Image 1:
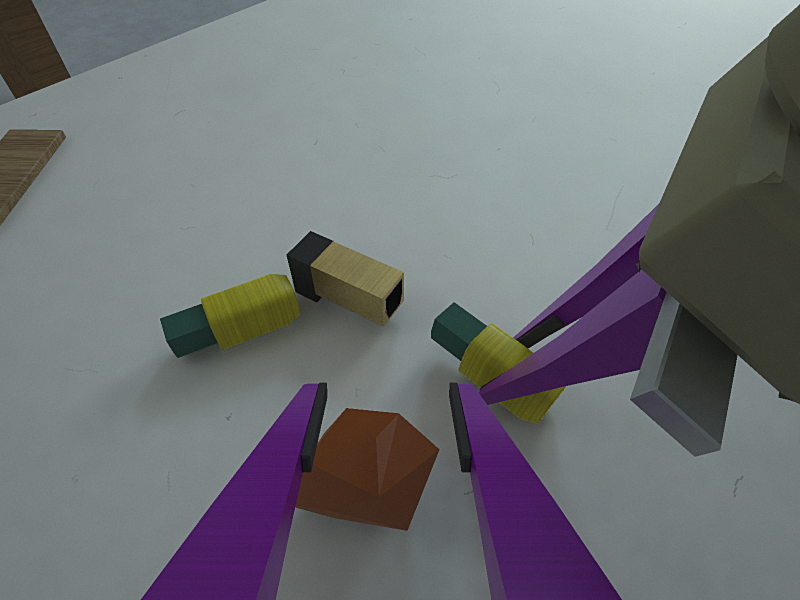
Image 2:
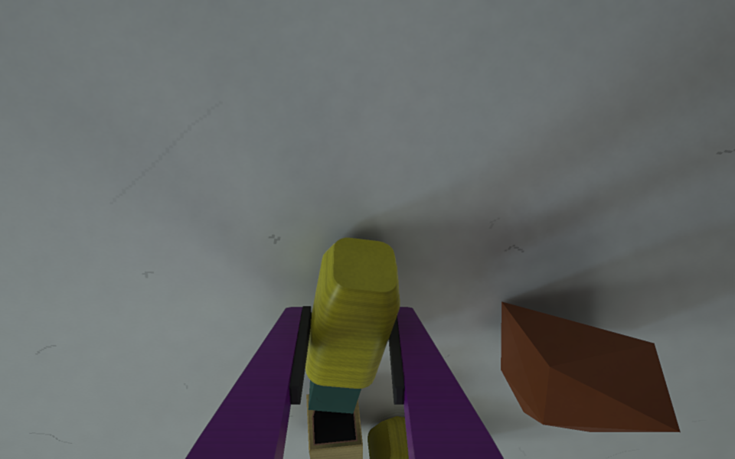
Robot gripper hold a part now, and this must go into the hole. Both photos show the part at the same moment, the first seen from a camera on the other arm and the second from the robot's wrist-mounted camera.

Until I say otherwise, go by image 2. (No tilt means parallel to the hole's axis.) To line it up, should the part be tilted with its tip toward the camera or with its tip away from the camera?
Tilt it 5.4° with its tip away from the camera.
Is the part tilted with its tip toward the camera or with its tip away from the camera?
It's tilted 5.4° with its tip toward the camera.
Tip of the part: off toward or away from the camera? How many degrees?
Toward, 5.4°
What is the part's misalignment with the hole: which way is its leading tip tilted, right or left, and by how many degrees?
Left, 10.6 degrees
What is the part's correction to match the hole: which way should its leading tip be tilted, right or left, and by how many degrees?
Right, 10.6 degrees
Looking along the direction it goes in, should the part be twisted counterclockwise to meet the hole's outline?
Yes.
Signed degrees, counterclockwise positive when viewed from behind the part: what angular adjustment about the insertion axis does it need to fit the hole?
+5.8
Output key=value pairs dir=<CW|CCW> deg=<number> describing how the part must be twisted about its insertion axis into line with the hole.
dir=CCW deg=5.8
